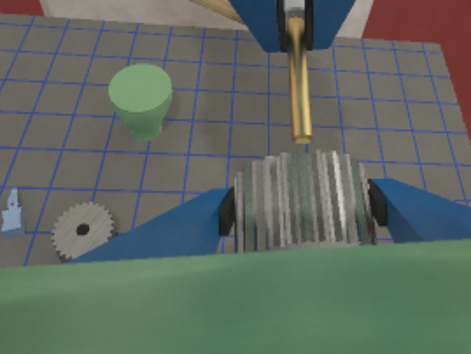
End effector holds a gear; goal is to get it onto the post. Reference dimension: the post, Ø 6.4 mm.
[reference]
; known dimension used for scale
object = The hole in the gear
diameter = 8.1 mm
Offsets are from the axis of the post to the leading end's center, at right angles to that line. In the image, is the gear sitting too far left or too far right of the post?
Left
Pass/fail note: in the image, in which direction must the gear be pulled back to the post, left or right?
Right
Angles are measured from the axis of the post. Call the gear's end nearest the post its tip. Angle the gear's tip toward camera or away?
toward
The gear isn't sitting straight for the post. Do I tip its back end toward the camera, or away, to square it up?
Away
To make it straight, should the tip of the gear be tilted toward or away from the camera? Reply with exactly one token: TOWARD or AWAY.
TOWARD
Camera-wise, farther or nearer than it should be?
Nearer
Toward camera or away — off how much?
4 mm toward the camera.
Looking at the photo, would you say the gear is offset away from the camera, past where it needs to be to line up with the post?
No
